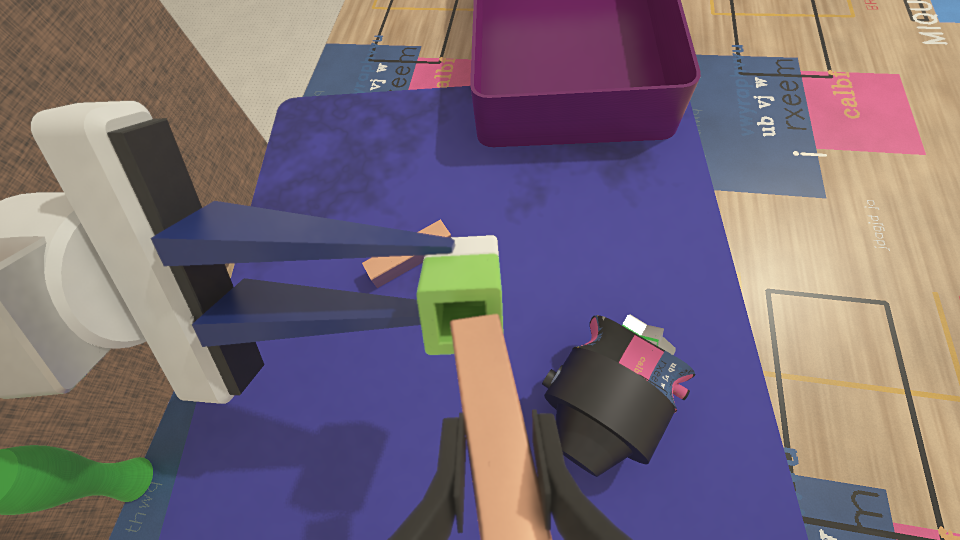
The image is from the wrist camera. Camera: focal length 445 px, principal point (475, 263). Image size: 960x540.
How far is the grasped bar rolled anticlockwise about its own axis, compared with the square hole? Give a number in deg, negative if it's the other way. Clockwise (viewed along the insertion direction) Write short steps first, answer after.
Across its leading end, its midline runs from (451, 335) to (499, 328)
Matched to the square hole, that would run from (451, 335) to (499, 328)
So it's rolled about 0°
So: 0
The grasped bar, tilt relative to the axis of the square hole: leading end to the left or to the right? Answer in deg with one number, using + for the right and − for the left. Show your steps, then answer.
Leading end at (475, 331)
50 mm back along its center line: (507, 505)
If it were straight, that would be at (474, 478)
The difference has a component of 36.0 px to the right
At about 4.43 px/mm, that's 36.0 / 4.43 = 8.1 mm
Its back end leans asin(8.1 / 50) = 9° that way, so its leading end points to the left
So: -9
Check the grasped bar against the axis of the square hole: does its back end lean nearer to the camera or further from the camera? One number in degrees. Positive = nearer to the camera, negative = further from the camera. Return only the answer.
-16
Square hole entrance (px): (461, 323)
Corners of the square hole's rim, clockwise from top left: (434, 304), (485, 301), (487, 340), (439, 343)
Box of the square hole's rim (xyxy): [434, 301, 487, 343]
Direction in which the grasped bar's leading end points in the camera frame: [-0.15, -0.71, 0.69]
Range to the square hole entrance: 14.4 cm
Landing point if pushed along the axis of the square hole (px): (475, 323)
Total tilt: 18 degrees
